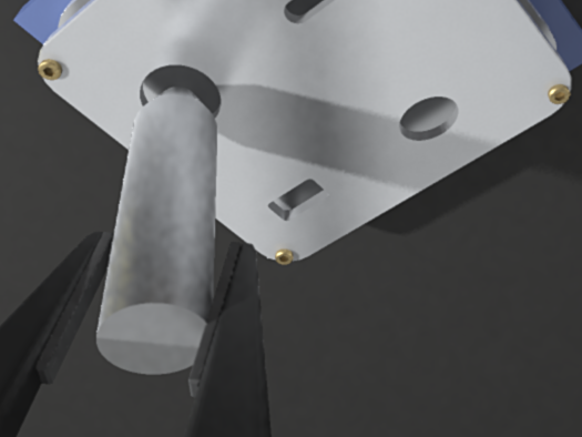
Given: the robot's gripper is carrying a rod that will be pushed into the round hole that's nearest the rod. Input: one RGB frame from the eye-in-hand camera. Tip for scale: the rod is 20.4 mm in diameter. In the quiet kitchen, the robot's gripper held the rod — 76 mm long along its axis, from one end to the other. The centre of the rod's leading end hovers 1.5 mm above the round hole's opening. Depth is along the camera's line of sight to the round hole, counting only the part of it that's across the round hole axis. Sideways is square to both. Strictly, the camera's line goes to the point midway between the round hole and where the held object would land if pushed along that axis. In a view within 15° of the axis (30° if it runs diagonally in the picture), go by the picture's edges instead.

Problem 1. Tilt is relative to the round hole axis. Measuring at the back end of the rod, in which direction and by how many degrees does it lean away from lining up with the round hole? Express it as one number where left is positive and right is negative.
-6°
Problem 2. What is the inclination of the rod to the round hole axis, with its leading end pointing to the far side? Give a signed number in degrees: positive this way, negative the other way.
2
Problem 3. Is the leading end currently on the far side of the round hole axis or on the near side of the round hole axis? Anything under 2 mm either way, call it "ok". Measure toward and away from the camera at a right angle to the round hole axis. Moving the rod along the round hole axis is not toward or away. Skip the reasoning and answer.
ok
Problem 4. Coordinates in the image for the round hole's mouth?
(180, 98)
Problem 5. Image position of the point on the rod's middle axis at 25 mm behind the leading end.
(172, 162)
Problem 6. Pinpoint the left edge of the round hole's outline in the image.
(140, 87)
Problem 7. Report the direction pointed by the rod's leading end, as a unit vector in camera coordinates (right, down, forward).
[-0.13, -0.60, 0.79]
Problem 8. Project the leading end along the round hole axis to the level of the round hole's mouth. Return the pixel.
(179, 98)
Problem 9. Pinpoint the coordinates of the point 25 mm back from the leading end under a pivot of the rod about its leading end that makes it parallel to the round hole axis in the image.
(160, 163)
